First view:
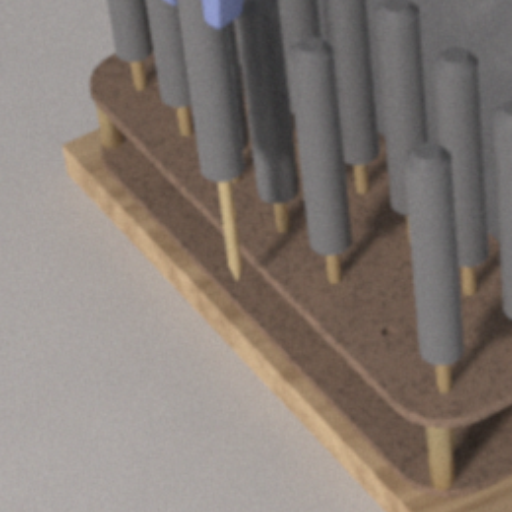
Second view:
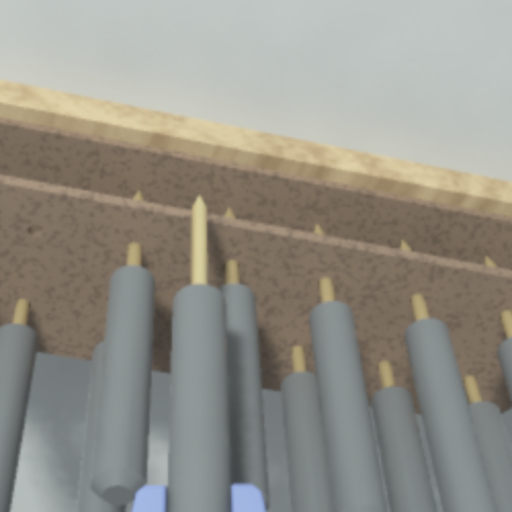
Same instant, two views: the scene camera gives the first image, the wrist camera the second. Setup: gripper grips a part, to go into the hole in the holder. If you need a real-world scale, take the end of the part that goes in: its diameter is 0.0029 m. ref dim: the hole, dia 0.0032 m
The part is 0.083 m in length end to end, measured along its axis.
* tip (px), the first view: (237, 279)
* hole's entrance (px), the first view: (388, 332)
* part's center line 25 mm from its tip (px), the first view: (225, 190)
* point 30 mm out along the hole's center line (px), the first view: (378, 224)
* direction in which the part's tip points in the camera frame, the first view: [0.06, 0.72, 0.69]
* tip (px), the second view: (199, 196)
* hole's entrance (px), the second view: (35, 230)
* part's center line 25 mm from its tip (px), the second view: (199, 280)
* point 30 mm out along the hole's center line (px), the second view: (16, 332)
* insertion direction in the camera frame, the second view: [0.00, -0.64, 0.76]
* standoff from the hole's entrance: 3.3 mm
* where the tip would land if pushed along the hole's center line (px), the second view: (199, 186)
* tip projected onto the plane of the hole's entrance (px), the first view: (239, 291)
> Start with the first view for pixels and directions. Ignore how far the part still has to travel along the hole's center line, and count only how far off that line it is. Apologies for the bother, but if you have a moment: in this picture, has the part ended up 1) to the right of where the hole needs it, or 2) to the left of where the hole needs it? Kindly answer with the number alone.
2
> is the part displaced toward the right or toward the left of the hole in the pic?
toward the left
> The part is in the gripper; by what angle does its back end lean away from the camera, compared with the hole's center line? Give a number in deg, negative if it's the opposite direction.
0
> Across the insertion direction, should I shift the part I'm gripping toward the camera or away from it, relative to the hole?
I should shift it toward the camera.
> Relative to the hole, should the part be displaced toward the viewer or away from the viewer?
Toward the viewer
